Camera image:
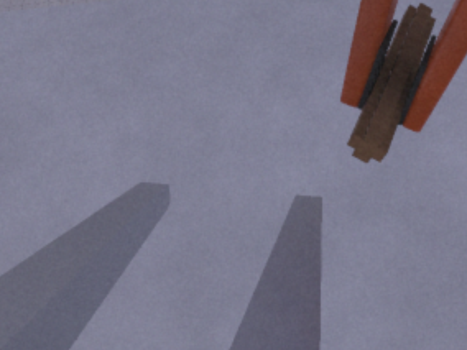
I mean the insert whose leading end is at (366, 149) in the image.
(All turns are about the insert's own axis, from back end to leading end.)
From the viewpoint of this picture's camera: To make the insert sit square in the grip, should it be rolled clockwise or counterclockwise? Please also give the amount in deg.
Counterclockwise, 10 degrees
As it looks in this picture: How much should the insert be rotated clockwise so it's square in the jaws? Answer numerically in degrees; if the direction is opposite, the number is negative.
-10
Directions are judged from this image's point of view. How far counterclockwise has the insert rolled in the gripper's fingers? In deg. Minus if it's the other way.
-10
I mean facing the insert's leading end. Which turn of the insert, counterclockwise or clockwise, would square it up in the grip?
Counterclockwise
